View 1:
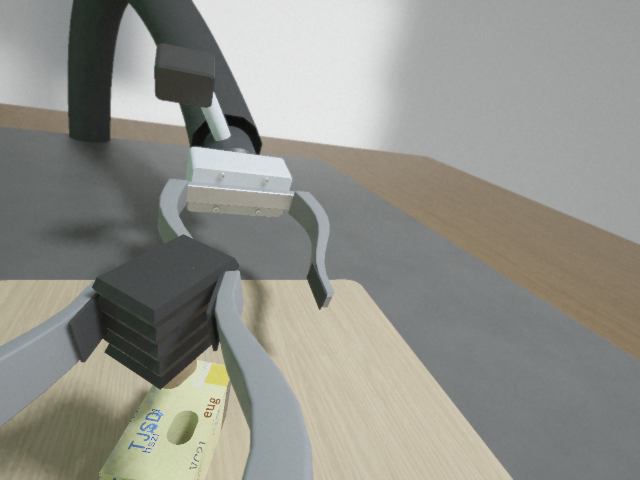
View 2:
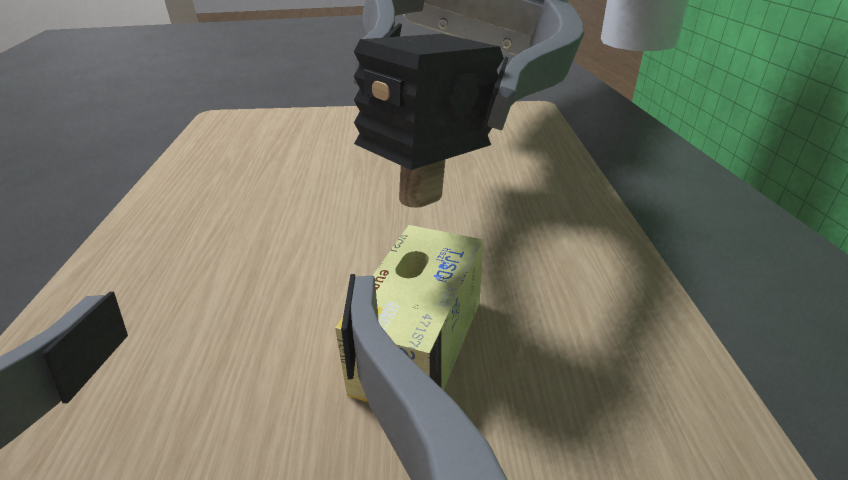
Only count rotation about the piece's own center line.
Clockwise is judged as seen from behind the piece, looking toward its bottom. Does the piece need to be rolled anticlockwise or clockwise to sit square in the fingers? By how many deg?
33° anticlockwise

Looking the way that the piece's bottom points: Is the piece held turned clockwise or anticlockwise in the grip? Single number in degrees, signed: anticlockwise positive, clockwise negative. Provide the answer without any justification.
-33

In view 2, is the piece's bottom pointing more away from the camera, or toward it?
Away
